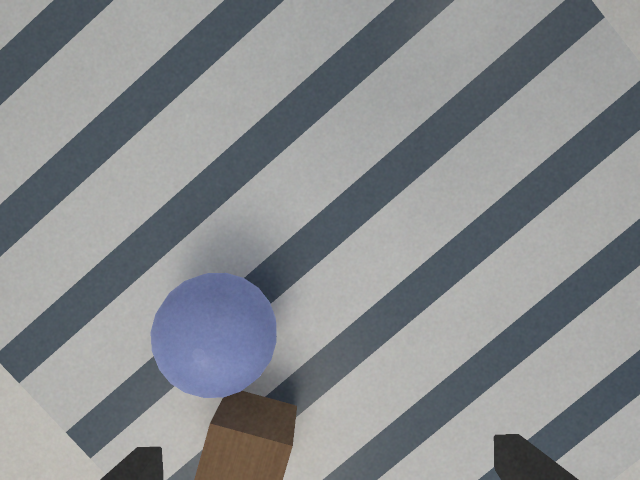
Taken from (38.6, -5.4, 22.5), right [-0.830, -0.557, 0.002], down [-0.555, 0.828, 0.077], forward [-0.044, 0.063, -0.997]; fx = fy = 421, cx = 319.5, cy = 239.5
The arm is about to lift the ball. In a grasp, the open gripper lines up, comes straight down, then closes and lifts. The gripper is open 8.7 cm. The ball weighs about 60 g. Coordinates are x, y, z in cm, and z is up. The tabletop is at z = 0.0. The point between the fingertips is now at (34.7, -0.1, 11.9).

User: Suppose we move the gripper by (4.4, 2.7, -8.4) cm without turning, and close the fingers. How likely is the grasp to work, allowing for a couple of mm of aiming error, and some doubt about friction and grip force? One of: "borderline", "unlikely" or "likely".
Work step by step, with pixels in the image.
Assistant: Open fingertips: (119, 347) and (307, 340)
Their height above the table: 3.5 cm
Way in: clear.
The fingers overlap it by 2.3 cm from their tips.
Width at the pads: 5.5 cm
Once gripped, the pads press on it about 10° from head-on.
Weight: about 60 g
Center of mass: (216, 333), 0.3 cm horizontally from the middle of where it's gripped
The pads can hold that.
Answer: likely
